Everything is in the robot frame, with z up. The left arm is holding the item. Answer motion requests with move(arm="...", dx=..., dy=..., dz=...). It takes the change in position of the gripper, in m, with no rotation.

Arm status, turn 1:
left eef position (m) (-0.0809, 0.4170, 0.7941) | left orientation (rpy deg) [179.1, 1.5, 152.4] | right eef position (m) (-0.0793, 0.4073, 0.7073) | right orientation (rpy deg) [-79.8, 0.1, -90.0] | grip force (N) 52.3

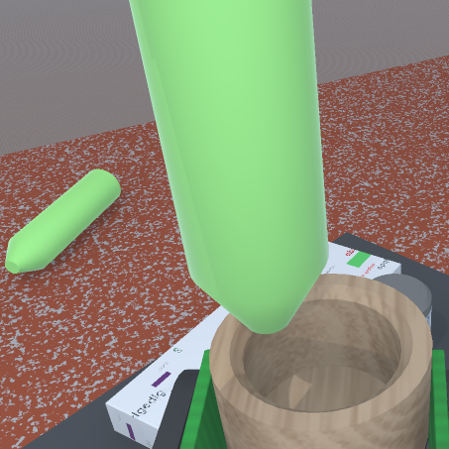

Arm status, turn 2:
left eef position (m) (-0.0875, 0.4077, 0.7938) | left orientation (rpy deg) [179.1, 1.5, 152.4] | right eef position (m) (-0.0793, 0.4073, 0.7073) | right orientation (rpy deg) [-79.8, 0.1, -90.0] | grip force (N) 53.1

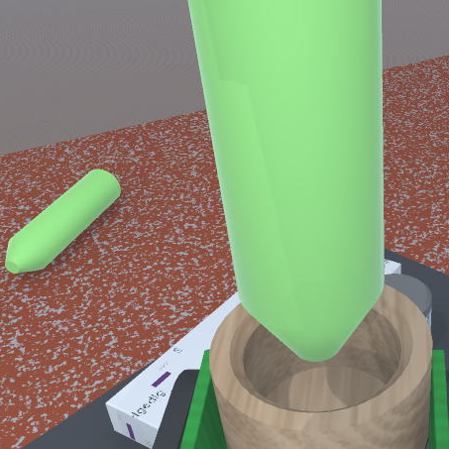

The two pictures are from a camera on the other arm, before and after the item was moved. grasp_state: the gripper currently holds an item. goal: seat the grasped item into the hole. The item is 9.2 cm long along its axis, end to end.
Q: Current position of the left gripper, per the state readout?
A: (-0.0875, 0.4077, 0.7938)
